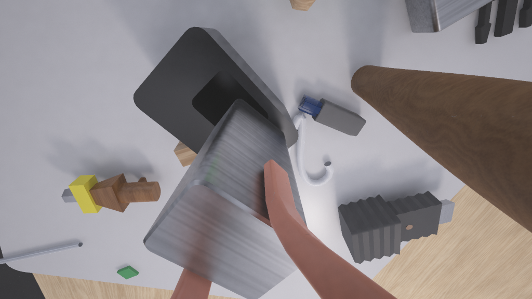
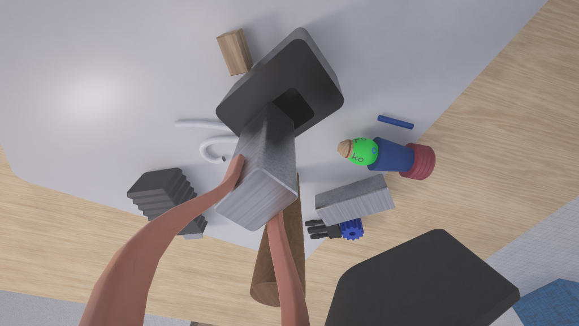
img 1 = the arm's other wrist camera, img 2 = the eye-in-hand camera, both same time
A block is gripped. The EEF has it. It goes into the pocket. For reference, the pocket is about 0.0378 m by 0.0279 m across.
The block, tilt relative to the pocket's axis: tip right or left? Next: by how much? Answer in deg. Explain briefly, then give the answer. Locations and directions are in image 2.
Tip at [267, 127]
50 mm back along its center line: [261, 164]
If it were straight, that would be at [255, 168]
The difference has a component of 4.9 px right
At about 1.7 px/mm, that's 4.9 / 1.7 = 2.9 mm
Its back end leans asin(2.9 / 50) = 3° that way, so its tip points left
Final answer: 3° left
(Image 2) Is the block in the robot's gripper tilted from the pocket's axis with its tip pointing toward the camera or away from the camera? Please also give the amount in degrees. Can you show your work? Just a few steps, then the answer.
If it were straight, the block would be seen about 30° from end-on
It's seen about 26° from end-on
Its back end leans 30 - 26 = 4° toward the camera, so its tip points away from the camera
Final answer: 4° away
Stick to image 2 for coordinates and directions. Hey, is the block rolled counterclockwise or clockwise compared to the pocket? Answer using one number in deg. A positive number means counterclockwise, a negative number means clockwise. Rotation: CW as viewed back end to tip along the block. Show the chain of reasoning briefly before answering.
Across its tip, its midline runs from [255, 117] to [279, 137]
Matched to the pocket, that would run from [256, 115] to [277, 138]
So it's rolled about 8° counterclockwise
Final answer: 8
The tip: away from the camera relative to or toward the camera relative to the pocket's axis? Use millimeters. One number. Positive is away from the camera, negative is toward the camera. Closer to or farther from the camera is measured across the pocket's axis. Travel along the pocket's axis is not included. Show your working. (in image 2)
Image 2: tip at [267, 127], pocket at [285, 115]
Image 1: tip at [249, 132], pocket at [231, 110]
Let g be the gap along the axis, d the offset away from image 2's camera, and s the offset to the right in image 2
s ≈ -10.8 mm
In image 2 it looks 11.3 mm out along the axis: 0.44 g + 0.9 d + 0.06 s = 11.3
In image 1 it looks 13.2 mm across the axis (right is positive): 1.0 d - 0.09 s = 13.2
Solving: g = 2.1 mm, d = 12.2 mm
Final answer: 12.2
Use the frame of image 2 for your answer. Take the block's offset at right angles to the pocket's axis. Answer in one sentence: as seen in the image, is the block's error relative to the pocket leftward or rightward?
Its error is leftward.
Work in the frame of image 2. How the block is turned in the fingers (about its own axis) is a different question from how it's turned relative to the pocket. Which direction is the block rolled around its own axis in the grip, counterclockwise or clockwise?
counterclockwise
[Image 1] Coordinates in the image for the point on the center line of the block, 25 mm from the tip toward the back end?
[246, 150]
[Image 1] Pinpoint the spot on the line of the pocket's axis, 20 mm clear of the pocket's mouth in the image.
[228, 123]
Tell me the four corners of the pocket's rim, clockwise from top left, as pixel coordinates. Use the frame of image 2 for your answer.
[254, 115], [293, 85], [316, 115], [278, 141]
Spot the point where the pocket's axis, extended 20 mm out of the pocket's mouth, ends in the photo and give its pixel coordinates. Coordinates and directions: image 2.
[282, 128]
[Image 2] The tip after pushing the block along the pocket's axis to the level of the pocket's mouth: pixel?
[267, 126]
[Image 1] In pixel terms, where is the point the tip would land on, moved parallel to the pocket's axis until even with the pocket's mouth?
[249, 130]
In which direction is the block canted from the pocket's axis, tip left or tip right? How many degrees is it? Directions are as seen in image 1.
4° right
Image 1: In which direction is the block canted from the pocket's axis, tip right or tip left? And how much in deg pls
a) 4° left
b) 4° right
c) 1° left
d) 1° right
b
